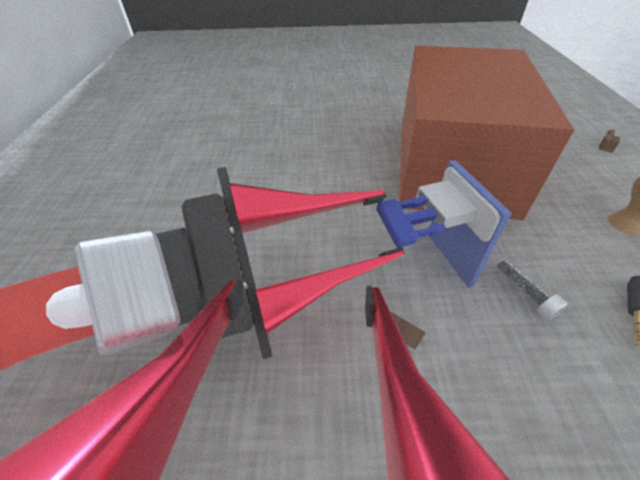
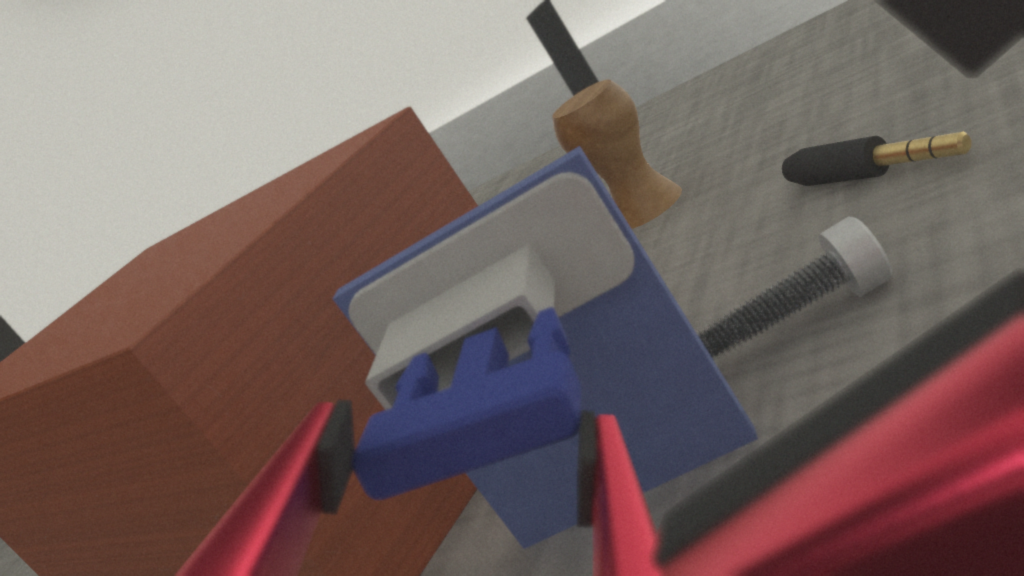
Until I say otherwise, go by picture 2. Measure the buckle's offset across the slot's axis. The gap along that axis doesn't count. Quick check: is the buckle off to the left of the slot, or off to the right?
It's off to the right.
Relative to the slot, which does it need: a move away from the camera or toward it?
away
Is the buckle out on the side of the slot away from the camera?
No
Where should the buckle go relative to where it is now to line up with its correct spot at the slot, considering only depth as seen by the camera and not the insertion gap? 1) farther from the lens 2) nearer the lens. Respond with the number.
1
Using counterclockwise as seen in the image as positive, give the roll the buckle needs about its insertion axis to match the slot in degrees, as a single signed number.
9
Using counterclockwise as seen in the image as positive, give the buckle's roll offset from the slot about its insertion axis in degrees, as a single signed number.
-9
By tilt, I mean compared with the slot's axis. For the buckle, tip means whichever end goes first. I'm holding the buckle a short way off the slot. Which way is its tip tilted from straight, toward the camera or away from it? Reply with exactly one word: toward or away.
away
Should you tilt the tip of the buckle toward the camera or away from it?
toward
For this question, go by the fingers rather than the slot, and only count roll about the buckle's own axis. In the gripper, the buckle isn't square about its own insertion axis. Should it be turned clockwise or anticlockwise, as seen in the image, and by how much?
clockwise, 24°
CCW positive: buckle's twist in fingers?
+24°
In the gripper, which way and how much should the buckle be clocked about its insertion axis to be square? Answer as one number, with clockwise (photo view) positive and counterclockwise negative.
24°
